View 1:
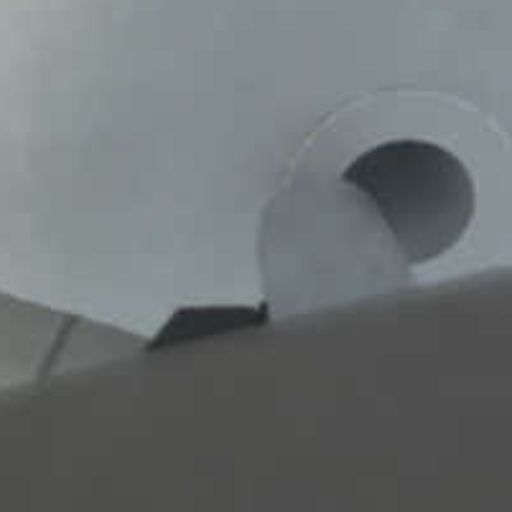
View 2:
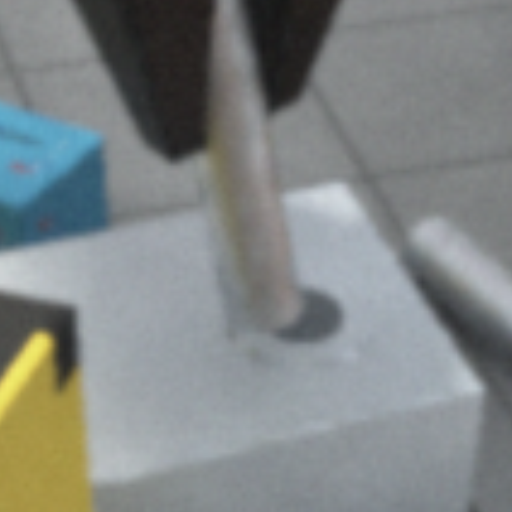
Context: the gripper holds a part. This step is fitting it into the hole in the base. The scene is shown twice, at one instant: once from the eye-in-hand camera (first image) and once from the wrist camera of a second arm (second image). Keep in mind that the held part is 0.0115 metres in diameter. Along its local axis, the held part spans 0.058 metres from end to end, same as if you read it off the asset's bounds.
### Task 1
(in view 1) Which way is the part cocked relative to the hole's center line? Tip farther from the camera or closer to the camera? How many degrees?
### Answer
15 degrees farther
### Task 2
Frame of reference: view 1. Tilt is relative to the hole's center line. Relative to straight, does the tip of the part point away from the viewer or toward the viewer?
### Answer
away
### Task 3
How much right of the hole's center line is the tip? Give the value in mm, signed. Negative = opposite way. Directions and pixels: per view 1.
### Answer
-8
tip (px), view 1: (320, 239)
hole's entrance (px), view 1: (403, 204)
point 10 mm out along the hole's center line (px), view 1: (422, 258)
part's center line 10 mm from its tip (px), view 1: (330, 268)
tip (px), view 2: (264, 312)
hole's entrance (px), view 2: (300, 314)
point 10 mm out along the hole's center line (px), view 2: (303, 262)
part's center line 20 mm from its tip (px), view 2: (239, 190)
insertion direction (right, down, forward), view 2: [-0.09, 0.68, 0.73]
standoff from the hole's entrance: 5 mm
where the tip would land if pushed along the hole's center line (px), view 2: (263, 339)
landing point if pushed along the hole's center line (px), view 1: (314, 211)
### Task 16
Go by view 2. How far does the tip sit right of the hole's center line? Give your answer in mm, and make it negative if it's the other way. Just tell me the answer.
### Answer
-5
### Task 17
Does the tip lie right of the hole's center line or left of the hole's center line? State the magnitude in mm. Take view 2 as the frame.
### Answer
5 mm left
